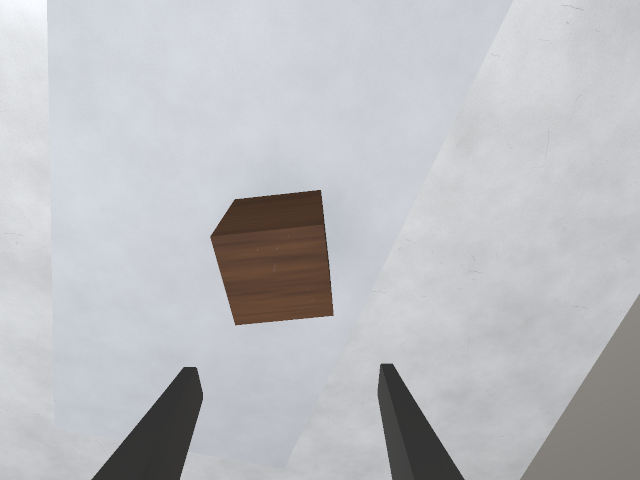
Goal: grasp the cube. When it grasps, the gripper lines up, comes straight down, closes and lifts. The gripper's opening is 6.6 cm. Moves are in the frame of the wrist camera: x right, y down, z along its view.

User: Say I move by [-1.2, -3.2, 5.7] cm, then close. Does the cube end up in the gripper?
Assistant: Yes.
